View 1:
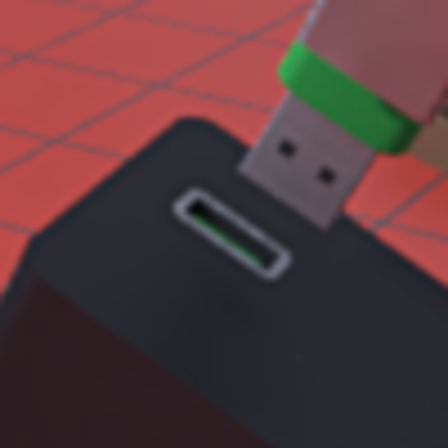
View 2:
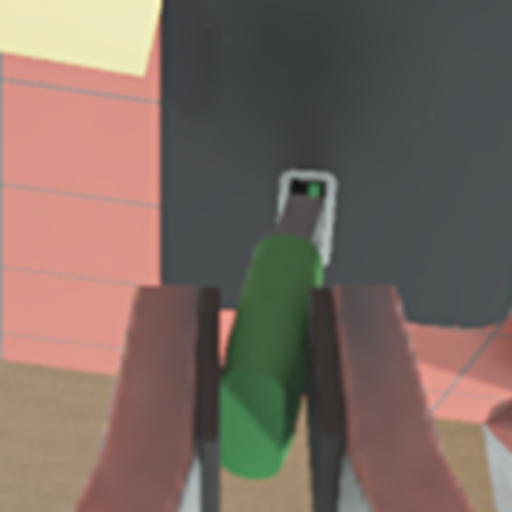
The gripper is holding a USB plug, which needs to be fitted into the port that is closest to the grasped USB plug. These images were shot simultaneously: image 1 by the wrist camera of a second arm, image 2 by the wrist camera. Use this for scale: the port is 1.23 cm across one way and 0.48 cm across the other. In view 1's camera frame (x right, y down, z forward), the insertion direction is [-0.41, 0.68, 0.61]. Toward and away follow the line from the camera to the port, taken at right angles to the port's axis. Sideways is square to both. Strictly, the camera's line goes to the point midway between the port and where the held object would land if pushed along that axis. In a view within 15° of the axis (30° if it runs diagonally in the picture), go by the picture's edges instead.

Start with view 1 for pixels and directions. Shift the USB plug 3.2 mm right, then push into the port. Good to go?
No. That move goes the wrong way. Swing the USB plug's back end 7° closer to the camera, pivoting on its tip. Shift the USB plug 3.2 mm left. Then push it straight in.
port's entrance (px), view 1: (232, 233)
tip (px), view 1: (287, 195)
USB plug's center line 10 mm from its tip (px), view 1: (331, 126)
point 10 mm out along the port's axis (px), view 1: (270, 170)
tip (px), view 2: (304, 236)
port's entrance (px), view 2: (305, 220)
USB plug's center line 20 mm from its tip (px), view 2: (276, 336)
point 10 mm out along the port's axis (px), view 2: (302, 265)
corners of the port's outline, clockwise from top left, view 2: (289, 177), (328, 179), (320, 261), (283, 258)
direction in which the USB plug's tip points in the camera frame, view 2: [0.20, -0.61, 0.77]
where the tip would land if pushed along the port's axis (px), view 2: (306, 198)
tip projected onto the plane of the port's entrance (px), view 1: (254, 249)
